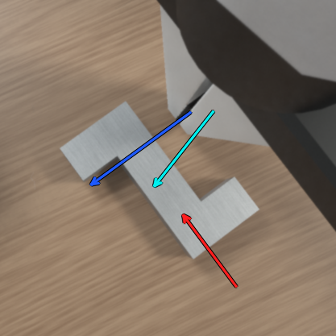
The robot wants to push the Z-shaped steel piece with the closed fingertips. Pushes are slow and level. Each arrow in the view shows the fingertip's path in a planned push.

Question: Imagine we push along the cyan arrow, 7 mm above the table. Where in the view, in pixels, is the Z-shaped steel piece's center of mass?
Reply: [157, 179]

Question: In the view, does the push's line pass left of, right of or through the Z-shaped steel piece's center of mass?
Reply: Through it

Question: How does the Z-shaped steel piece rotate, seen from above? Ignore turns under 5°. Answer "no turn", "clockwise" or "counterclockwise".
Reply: no turn
